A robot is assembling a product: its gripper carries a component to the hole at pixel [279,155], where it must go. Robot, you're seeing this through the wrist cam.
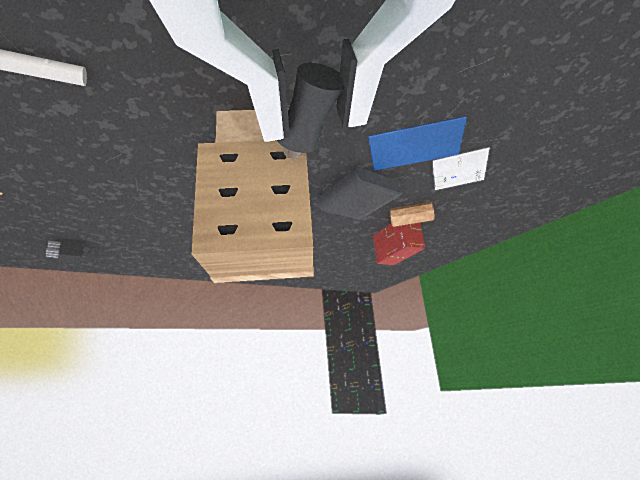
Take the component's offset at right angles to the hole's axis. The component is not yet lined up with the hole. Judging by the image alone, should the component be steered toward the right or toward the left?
Toward the left

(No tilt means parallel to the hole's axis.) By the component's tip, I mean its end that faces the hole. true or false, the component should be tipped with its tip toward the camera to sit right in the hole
false

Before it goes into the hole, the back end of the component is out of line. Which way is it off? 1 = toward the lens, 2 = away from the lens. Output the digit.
2

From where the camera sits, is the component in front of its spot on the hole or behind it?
in front

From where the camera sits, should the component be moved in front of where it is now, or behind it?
behind

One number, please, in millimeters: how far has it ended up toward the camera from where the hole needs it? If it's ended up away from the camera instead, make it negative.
+9 mm

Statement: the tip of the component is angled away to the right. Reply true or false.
false

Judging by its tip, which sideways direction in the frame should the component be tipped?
Right
